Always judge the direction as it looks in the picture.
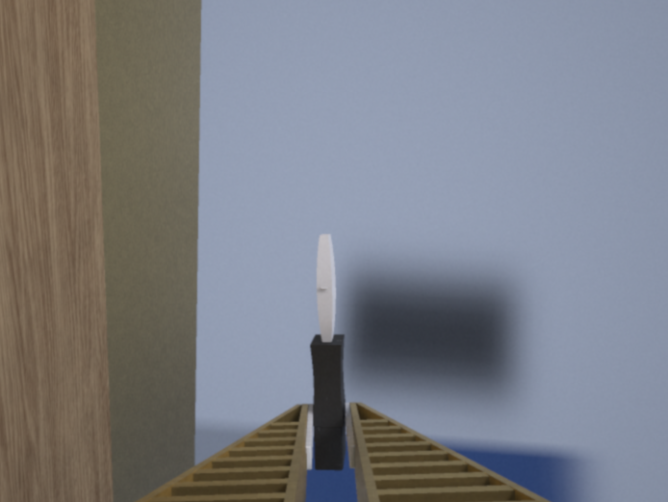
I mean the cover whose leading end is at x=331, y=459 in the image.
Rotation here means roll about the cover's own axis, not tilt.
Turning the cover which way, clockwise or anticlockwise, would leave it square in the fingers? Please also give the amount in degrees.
6° anticlockwise
